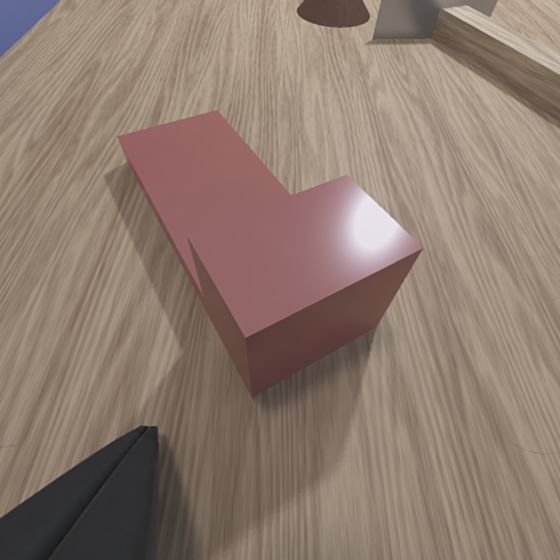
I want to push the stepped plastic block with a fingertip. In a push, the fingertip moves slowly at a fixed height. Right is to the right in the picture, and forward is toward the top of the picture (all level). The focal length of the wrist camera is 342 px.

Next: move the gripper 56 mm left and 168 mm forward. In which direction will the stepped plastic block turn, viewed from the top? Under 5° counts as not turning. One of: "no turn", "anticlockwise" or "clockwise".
no turn
